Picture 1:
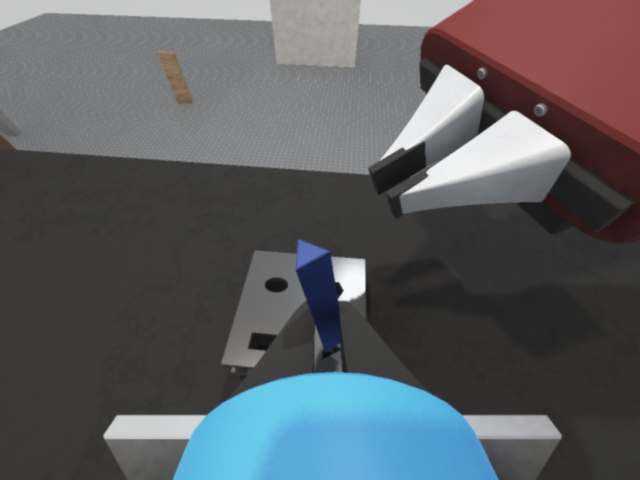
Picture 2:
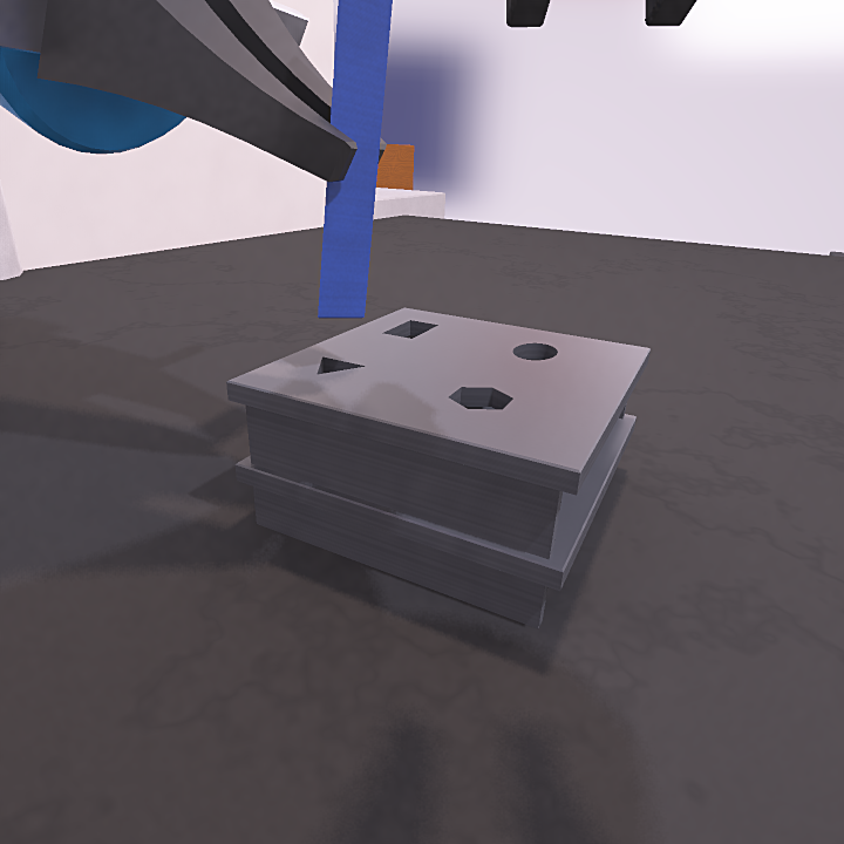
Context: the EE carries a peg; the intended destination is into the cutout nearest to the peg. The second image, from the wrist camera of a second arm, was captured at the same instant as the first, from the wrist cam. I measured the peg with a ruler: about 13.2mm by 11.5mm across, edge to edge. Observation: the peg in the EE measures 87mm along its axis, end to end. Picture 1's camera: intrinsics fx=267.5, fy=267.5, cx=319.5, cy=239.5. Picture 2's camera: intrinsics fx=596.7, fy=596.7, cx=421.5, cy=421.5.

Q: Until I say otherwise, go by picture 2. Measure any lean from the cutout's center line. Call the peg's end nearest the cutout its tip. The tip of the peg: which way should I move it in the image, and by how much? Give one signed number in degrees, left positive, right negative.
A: -5°

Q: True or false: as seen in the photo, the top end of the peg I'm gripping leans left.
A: False

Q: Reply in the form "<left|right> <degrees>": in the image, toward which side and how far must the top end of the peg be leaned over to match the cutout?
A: left 5

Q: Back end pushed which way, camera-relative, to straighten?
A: Toward the camera.

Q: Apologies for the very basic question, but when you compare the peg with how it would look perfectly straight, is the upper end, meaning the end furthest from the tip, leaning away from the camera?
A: Yes

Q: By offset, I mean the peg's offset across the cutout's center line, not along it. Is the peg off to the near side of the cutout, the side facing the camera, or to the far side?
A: near
